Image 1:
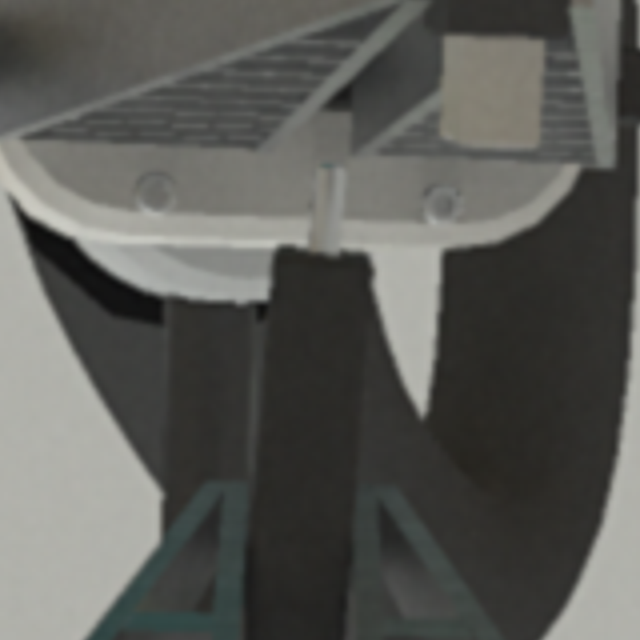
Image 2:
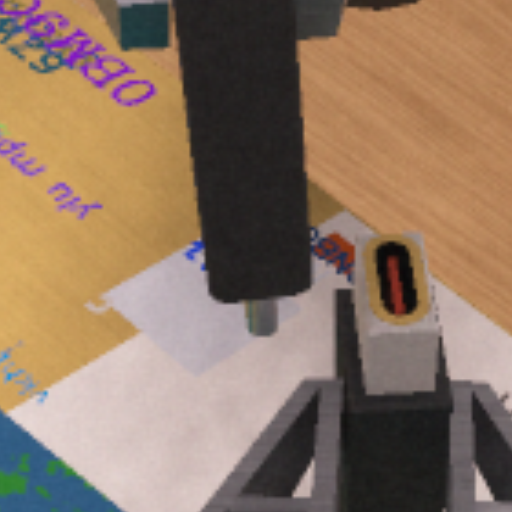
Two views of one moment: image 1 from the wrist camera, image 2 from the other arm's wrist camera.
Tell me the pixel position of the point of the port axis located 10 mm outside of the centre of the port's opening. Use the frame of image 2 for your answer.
(400, 190)
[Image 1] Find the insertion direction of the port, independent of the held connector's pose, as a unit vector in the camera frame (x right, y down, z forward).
[0.04, -0.98, -0.17]
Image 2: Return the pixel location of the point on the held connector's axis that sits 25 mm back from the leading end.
(234, 49)
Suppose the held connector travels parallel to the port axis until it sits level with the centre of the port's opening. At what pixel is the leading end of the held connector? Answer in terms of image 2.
(259, 322)
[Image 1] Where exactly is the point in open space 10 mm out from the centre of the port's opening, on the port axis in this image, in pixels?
(480, 272)
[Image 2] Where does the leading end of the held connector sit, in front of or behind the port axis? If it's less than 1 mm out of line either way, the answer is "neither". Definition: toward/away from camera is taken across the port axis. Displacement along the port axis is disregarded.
In front
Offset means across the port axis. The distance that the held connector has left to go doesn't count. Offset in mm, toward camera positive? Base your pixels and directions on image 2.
5.3 mm
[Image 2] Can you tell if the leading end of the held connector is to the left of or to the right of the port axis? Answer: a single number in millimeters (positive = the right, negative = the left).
-11.3
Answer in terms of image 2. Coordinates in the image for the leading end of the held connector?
(259, 303)
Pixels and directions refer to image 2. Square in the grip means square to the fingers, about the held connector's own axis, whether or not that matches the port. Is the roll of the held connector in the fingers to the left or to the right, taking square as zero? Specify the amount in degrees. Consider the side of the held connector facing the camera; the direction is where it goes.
0°
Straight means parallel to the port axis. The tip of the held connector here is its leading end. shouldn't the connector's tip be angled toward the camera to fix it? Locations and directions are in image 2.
no
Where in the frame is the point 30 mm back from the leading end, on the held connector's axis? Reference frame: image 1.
(300, 537)
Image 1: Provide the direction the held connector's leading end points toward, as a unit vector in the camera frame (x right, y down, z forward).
[0.08, -0.99, -0.12]
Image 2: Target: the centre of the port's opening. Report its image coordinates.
(396, 278)
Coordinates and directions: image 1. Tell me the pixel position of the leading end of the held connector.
(330, 163)
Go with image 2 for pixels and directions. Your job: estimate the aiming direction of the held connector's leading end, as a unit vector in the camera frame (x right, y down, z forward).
[0.01, 0.73, 0.68]
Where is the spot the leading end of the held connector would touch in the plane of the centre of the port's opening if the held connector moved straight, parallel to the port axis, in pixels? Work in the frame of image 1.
(331, 134)
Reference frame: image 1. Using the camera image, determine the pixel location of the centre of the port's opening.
(487, 143)
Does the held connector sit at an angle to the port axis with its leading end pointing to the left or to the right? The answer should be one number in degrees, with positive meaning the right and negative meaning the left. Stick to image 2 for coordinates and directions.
3
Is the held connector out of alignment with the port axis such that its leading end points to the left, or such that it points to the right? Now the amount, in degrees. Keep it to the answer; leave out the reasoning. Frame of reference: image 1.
Right, 2°
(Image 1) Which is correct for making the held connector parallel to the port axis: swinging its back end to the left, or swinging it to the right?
Right
